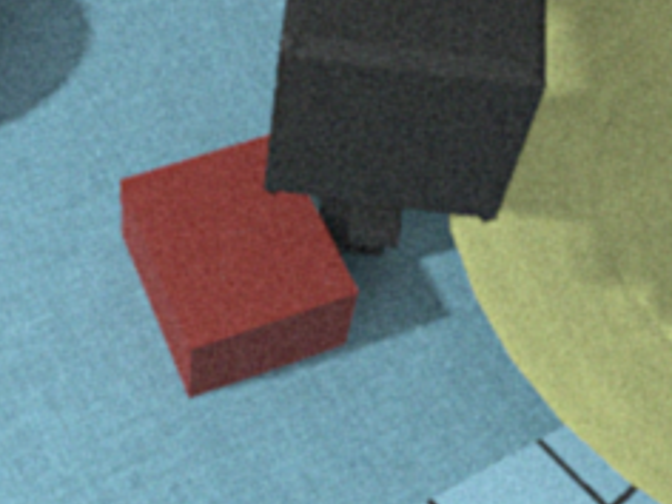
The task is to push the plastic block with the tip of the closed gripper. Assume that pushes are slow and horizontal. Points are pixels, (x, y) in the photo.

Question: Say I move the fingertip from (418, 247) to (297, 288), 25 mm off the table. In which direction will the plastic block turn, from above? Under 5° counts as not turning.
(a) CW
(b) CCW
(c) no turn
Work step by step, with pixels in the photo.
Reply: In the photo, it goes mostly left.
The center of mass is at (233, 262). Projected to the push's height, it's at (234, 250).
The push's line passes below the center of mass.
Pushing left, below the center of mass, turns it clockwise.
Answer: a
